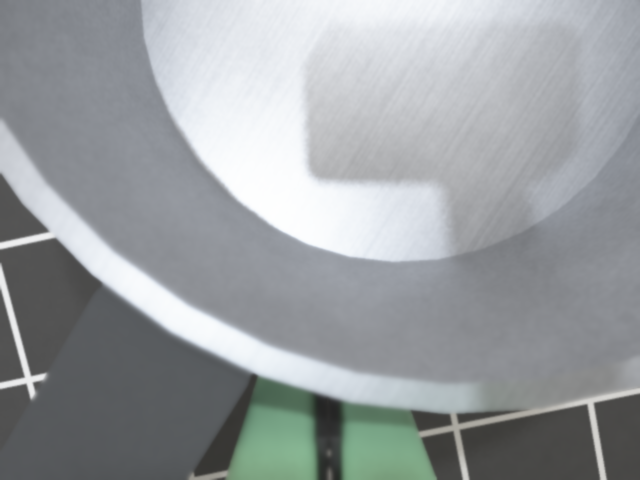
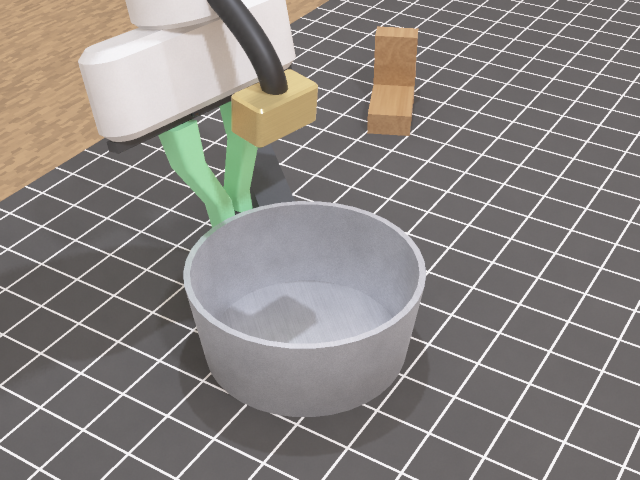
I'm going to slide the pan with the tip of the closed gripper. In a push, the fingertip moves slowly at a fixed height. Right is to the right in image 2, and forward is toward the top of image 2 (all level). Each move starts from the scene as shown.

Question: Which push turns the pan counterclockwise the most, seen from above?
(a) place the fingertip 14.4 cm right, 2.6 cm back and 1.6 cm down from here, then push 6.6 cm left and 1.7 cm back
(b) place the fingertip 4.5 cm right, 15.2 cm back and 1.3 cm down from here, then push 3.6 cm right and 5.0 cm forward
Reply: (b)

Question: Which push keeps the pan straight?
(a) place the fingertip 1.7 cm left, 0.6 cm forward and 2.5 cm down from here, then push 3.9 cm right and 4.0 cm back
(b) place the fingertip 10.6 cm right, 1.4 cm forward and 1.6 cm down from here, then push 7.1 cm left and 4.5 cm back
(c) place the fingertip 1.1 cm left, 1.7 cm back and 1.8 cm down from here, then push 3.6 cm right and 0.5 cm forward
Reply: (a)

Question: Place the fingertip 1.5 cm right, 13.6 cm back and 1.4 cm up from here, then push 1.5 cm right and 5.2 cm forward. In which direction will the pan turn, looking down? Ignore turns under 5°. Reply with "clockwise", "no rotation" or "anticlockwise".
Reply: no rotation

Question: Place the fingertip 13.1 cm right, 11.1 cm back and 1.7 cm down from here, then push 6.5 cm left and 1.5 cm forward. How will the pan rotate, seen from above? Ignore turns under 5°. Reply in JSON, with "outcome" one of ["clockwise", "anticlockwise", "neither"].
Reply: {"outcome": "clockwise"}

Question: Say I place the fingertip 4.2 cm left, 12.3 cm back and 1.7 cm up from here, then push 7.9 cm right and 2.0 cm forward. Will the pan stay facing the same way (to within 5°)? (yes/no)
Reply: no
